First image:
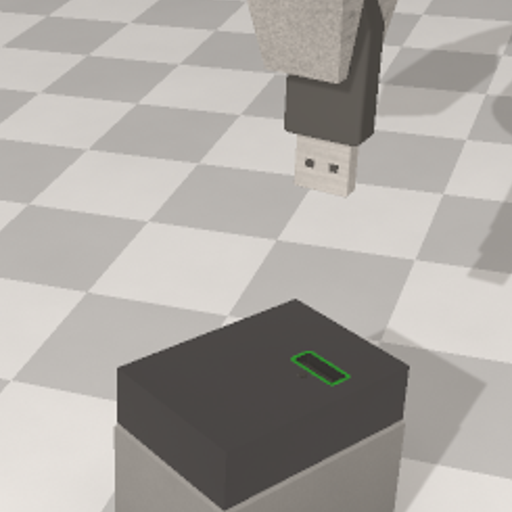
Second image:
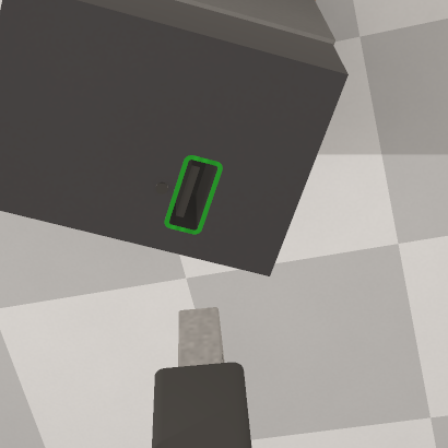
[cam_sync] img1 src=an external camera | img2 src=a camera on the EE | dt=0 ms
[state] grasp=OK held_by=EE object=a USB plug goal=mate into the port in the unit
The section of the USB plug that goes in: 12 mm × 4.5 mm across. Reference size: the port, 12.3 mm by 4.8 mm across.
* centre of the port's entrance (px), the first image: (320, 367)
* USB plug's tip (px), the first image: (324, 187)
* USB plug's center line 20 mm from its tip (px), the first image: (331, 95)
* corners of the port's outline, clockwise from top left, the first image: (293, 359), (309, 352), (347, 376), (331, 383)
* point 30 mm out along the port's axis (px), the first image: (330, 246)
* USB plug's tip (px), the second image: (203, 350)
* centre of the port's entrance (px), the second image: (193, 195)
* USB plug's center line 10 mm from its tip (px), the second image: (205, 412)
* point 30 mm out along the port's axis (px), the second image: (196, 307)
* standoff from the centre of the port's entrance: 42.3 mm
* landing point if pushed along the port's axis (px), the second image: (197, 178)
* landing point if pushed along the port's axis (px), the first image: (309, 362)
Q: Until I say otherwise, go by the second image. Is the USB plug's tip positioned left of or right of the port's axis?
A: right
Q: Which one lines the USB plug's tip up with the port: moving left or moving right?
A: left
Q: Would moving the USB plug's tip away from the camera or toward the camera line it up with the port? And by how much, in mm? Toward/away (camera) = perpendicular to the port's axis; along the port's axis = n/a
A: away, 3.0 mm
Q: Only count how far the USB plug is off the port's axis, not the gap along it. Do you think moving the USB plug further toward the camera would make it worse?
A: Yes
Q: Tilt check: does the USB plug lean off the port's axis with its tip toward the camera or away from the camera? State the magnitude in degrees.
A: 0°
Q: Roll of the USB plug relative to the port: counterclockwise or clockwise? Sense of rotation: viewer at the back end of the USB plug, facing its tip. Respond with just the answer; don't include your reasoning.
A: counterclockwise
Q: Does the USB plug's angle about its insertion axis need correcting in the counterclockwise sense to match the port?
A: No.
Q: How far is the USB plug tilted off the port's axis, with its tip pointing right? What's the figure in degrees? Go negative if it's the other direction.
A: 0
